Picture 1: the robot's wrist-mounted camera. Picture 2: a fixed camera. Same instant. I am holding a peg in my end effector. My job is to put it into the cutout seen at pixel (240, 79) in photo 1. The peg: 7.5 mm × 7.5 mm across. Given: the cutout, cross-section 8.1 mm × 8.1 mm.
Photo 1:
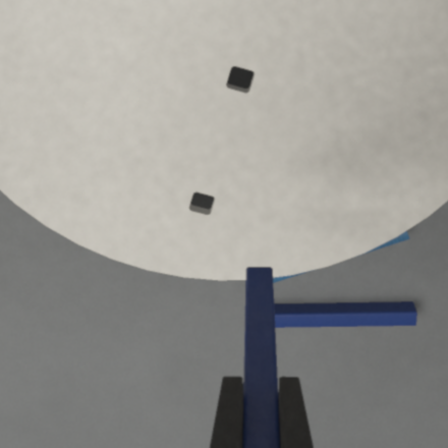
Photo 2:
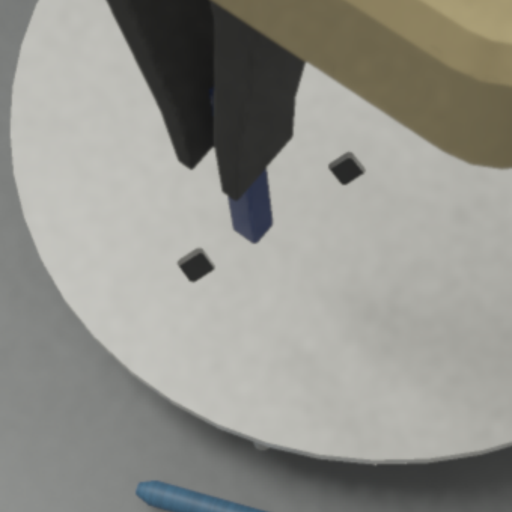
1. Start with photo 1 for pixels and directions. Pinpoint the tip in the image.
(259, 277)
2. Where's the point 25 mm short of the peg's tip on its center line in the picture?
(260, 343)
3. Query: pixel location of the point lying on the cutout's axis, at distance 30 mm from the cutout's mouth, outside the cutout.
(238, 117)
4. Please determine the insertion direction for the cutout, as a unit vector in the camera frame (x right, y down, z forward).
[0.03, -0.35, 0.94]
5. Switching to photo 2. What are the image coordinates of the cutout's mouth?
(346, 168)
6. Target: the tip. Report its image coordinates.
(253, 225)
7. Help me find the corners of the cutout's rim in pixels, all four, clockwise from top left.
(325, 165), (350, 149), (367, 171), (343, 187)
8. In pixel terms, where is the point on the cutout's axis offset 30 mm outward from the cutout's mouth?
(345, 114)
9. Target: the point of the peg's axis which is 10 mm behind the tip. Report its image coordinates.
(250, 207)
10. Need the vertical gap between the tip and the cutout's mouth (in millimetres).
44.3
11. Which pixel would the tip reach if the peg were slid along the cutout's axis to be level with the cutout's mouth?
(263, 297)
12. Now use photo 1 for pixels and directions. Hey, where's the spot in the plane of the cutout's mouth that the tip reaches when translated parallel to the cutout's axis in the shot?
(258, 194)
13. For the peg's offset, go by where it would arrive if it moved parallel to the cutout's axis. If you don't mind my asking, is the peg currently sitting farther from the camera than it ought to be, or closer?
farther
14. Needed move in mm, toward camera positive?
42.5 mm
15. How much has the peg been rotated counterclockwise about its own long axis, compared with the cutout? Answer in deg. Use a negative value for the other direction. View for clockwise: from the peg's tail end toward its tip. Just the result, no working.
+17.2
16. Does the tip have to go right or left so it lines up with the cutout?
left
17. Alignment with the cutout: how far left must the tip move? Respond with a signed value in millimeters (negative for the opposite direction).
+6.8
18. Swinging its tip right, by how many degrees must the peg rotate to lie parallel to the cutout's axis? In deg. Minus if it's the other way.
+0.1
